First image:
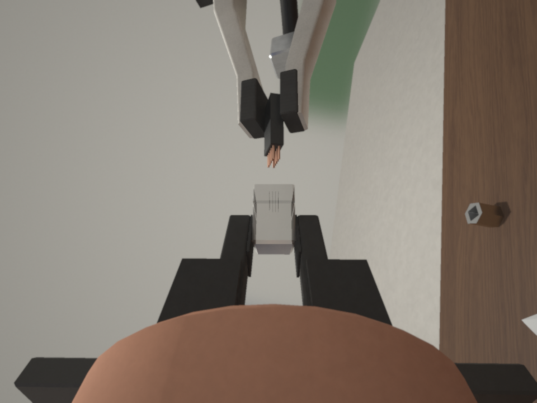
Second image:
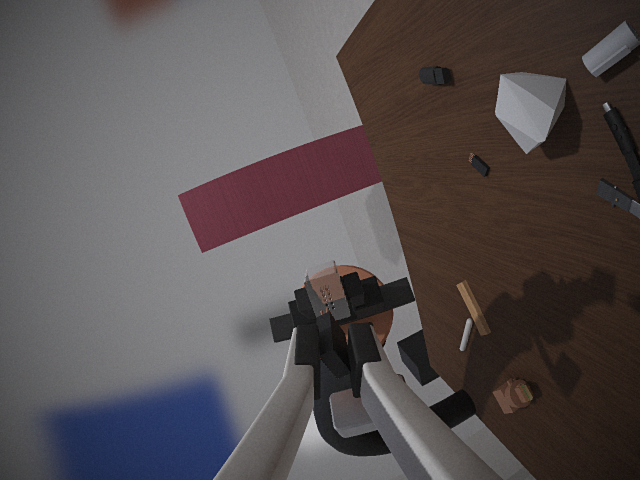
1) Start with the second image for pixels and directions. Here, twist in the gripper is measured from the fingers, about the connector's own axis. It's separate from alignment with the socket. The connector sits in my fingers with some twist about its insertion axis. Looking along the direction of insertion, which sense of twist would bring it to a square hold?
Clockwise
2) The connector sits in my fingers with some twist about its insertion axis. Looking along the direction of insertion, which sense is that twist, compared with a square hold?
Counterclockwise
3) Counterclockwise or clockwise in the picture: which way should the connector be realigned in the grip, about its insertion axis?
clockwise
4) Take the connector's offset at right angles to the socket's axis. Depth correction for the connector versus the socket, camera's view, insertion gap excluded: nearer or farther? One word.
nearer
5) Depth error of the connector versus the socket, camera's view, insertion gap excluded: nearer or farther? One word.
farther
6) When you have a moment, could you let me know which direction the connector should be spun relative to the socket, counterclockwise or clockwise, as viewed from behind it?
Clockwise
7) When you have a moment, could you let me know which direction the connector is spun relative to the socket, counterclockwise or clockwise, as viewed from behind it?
Counterclockwise
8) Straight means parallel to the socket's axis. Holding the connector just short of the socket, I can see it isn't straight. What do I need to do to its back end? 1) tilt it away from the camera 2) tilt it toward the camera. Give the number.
2
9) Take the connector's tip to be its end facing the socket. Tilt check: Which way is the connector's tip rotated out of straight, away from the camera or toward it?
The tip is rotated 6° toward the camera.
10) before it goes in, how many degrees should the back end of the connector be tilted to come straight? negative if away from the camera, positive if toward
+6°
